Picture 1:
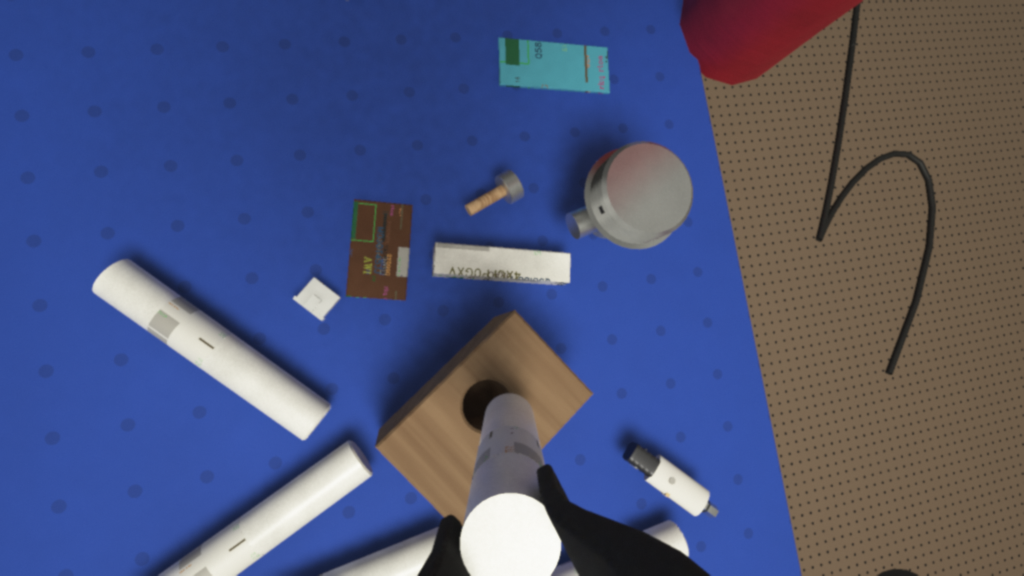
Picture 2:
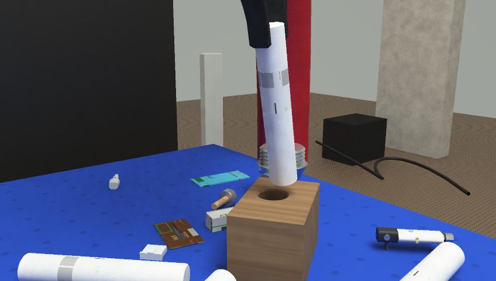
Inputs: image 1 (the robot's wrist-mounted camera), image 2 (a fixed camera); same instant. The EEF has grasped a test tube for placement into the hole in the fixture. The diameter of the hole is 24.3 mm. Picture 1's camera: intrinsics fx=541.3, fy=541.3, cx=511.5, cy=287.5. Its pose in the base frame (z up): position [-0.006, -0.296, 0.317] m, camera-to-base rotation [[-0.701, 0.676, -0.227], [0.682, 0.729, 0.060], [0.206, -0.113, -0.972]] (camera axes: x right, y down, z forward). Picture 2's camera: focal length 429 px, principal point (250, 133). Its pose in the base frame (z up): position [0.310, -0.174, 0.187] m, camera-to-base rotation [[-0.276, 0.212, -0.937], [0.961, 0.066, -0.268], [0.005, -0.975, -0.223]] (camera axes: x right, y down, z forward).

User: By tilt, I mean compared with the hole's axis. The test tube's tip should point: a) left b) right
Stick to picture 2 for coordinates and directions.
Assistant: a
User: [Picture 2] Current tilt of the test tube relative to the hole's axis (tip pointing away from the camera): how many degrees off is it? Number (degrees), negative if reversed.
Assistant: 11
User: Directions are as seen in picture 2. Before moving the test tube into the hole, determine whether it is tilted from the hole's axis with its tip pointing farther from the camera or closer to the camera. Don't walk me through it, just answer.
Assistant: Farther
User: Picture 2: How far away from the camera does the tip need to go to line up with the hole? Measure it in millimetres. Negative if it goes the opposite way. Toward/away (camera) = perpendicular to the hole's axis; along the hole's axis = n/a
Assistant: -0.8
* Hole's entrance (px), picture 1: (488, 405)
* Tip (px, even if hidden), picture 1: (509, 417)
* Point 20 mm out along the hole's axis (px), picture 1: (495, 410)
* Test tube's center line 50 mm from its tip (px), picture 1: (509, 448)
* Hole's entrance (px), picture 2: (272, 194)
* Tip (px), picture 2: (283, 179)
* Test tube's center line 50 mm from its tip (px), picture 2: (278, 124)
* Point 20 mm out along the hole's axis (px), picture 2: (273, 171)
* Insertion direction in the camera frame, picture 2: [-0.01, 0.97, 0.22]
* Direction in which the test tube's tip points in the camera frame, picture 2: [0.12, 0.91, 0.40]
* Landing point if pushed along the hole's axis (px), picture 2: (283, 194)
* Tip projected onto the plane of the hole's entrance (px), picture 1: (503, 414)
